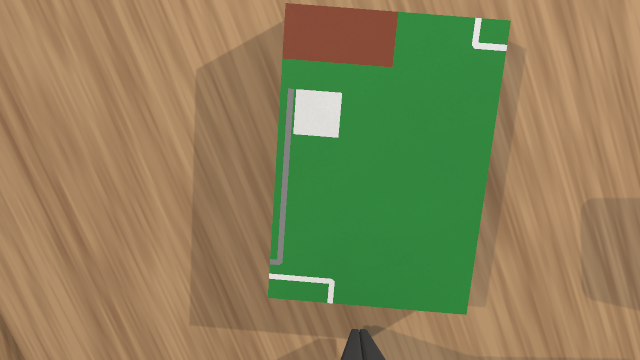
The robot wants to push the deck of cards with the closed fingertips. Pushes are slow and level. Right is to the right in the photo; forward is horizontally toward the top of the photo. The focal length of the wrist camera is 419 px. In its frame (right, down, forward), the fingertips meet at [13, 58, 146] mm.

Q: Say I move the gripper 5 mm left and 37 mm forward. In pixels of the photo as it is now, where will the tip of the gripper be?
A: [344, 245]

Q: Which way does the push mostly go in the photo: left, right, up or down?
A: up

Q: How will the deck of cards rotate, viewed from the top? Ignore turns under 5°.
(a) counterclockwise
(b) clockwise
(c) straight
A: b
